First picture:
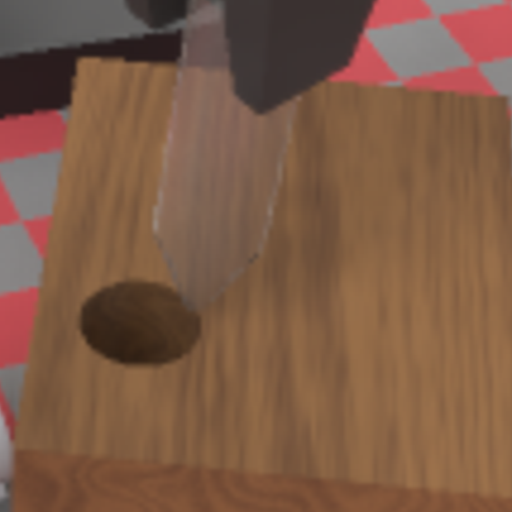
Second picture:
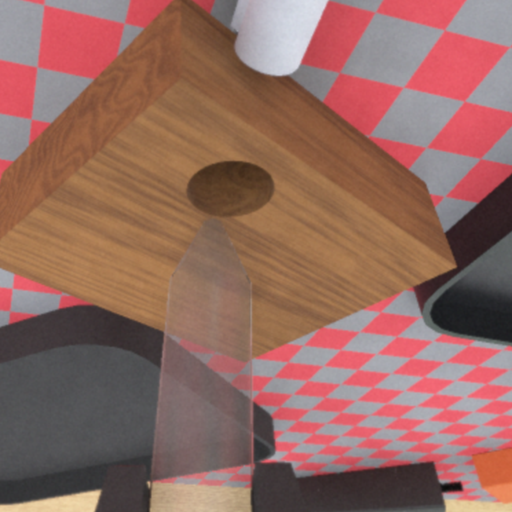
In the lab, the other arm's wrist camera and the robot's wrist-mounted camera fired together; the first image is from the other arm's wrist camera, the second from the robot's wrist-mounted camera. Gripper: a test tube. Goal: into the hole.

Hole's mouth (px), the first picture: (140, 322)
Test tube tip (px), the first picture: (196, 301)
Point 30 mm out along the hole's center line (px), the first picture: (152, 164)
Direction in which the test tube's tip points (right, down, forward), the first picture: [-0.10, 0.62, 0.78]
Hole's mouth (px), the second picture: (230, 190)
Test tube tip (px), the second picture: (212, 224)
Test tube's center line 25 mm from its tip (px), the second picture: (208, 335)
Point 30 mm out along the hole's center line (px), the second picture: (240, 325)
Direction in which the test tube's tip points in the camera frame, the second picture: [0.05, -0.74, 0.67]
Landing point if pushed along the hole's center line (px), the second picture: (212, 212)
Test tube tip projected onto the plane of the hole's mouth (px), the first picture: (194, 317)
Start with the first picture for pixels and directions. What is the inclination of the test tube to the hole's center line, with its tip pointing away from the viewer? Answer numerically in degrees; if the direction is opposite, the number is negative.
2
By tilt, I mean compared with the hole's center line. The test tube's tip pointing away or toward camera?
away
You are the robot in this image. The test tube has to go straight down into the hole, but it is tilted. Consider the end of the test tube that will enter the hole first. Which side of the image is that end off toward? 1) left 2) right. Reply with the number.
1
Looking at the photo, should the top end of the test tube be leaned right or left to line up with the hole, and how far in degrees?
Left, 3°
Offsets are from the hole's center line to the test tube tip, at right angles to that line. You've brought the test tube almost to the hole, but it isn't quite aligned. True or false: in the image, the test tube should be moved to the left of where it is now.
True
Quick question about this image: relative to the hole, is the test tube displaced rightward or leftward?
It's displaced rightward.
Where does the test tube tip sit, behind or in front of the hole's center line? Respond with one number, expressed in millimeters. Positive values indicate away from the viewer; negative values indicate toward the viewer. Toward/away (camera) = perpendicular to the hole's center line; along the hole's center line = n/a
2.2
